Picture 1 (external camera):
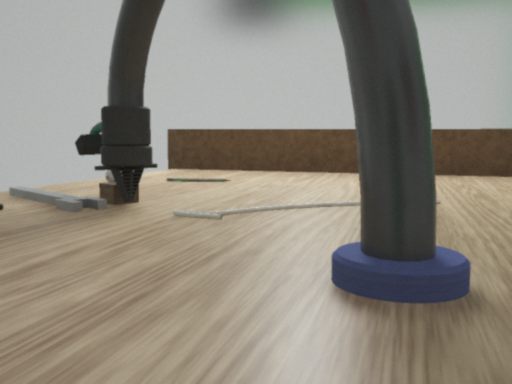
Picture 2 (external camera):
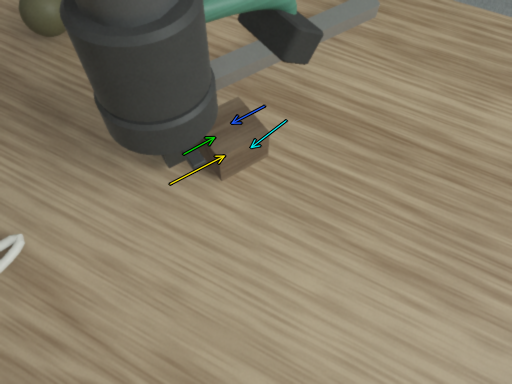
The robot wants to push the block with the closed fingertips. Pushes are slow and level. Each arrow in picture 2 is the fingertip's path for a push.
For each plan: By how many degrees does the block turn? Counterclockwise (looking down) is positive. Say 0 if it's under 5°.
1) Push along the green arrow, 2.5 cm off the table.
0
